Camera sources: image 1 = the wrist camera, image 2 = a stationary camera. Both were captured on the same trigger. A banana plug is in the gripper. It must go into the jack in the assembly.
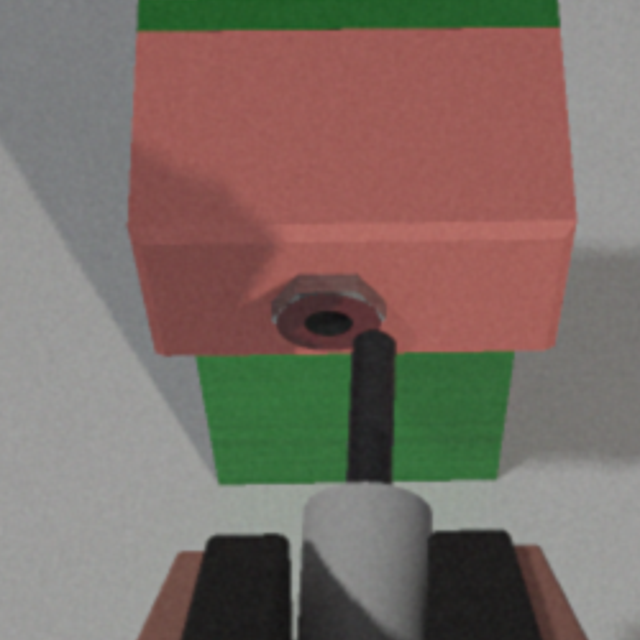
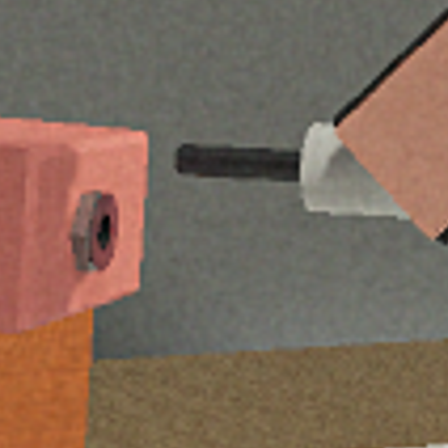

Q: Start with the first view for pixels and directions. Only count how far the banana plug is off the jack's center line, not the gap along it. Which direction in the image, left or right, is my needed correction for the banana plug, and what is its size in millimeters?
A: Left, 4.2 mm

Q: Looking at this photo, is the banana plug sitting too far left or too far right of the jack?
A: It's sitting too far right.

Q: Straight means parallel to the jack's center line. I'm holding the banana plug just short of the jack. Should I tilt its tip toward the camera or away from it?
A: Toward the camera.

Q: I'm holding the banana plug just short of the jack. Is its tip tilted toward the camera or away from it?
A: Away from the camera.

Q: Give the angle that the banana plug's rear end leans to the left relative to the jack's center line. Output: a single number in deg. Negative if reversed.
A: 3

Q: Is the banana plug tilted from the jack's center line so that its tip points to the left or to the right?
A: right

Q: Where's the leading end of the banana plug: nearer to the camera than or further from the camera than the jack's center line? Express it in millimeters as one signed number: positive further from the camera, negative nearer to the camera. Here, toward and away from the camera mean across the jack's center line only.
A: -9.7

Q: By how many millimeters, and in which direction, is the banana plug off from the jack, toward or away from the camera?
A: 9.7 mm toward the camera

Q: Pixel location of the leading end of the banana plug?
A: [374, 337]

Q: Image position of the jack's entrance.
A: [328, 323]

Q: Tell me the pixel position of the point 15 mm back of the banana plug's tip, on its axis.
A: [369, 483]

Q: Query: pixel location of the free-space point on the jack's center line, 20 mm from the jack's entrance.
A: [330, 509]

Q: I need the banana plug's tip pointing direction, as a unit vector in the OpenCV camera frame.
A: [0.02, -0.88, 0.47]

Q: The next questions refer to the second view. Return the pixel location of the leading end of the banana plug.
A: [178, 159]

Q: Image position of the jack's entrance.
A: [104, 232]

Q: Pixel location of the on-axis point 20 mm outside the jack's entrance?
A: [257, 248]

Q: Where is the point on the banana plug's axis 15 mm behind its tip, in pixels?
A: [291, 166]

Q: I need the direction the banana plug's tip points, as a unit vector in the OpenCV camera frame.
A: [-0.97, -0.06, 0.25]

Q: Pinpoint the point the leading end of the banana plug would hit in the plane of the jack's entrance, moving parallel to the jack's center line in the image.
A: [120, 153]

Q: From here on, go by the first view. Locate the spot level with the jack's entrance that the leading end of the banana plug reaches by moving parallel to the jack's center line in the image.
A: [372, 266]

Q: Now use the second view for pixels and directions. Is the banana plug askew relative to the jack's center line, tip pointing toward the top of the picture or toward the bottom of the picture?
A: down
